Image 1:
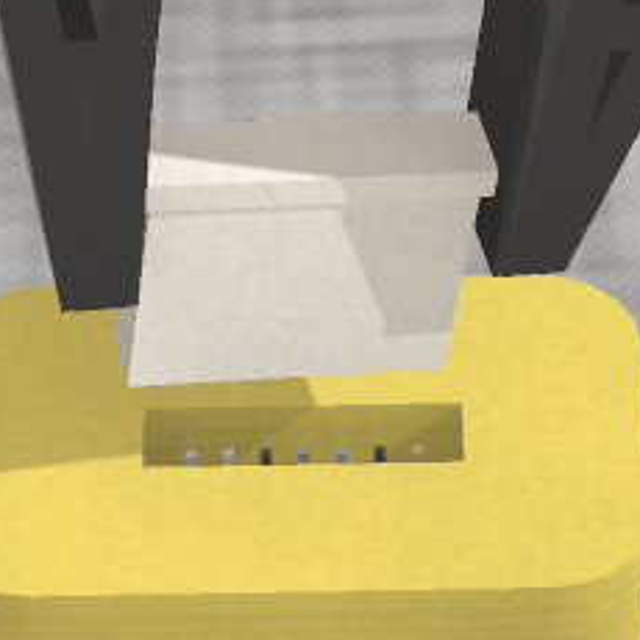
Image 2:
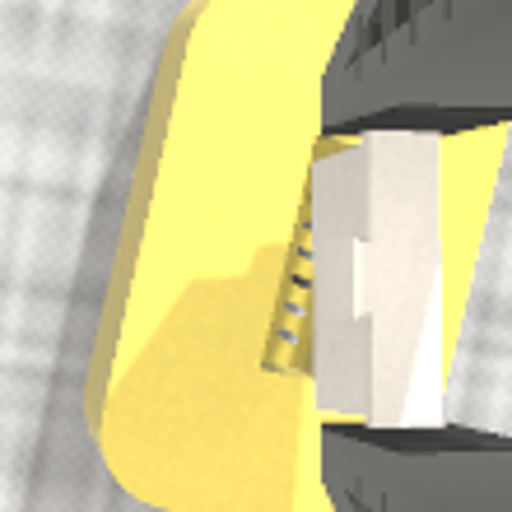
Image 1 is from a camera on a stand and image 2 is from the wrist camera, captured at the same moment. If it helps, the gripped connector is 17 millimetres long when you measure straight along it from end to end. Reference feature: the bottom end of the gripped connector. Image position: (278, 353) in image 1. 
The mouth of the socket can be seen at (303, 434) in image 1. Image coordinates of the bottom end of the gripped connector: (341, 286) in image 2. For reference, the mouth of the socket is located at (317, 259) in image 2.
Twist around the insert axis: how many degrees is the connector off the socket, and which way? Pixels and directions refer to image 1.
12°, counterclockwise
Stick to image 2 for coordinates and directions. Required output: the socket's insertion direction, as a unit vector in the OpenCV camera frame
[-0.18, -0.11, 0.98]
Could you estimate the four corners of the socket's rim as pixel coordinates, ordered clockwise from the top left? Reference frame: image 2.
(315, 134), (375, 148), (319, 382), (259, 369)
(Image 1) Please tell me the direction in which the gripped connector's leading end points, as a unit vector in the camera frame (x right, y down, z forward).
[-0.13, 0.65, 0.75]
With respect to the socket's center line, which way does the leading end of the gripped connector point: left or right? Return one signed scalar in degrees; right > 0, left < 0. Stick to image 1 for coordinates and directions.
-9
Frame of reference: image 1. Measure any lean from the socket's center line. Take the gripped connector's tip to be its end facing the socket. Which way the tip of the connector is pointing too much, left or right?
It points too much to the left.
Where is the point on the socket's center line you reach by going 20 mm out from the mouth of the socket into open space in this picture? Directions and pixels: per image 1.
(293, 202)
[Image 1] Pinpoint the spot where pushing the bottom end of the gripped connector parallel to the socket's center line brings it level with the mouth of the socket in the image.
(282, 441)
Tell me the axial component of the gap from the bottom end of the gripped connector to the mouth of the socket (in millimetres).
8
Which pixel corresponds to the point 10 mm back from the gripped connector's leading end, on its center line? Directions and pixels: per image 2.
(377, 282)
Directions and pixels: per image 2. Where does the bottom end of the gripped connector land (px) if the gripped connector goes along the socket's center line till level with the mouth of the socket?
(320, 275)
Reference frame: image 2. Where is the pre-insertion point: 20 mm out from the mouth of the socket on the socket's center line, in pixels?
(375, 285)
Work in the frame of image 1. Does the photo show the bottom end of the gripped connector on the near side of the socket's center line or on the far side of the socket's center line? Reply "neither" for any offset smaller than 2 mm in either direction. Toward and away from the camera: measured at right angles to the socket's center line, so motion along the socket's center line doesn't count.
neither
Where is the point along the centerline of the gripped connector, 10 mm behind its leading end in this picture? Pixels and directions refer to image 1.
(297, 237)
